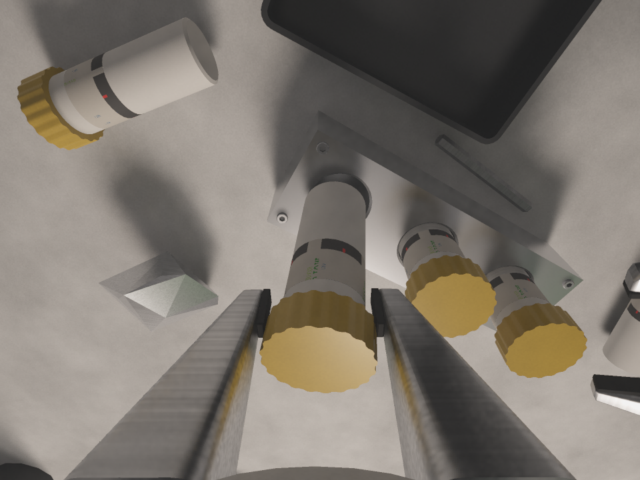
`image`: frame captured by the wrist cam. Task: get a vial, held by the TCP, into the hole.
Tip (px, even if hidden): (334, 206)
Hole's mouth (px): (339, 203)
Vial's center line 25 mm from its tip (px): (330, 244)
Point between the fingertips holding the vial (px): (320, 294)
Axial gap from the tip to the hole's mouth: 8 mm
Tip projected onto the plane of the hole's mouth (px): (334, 199)

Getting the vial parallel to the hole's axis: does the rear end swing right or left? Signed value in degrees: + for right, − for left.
6

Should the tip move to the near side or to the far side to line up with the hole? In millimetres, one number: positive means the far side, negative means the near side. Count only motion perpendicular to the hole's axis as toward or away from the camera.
2

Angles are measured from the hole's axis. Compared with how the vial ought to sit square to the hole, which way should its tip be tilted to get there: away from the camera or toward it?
Away from the camera

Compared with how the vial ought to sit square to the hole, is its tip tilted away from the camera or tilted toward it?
Toward it

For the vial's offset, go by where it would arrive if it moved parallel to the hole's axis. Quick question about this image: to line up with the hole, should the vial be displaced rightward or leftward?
It should be displaced rightward.

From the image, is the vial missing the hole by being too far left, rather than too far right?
Yes
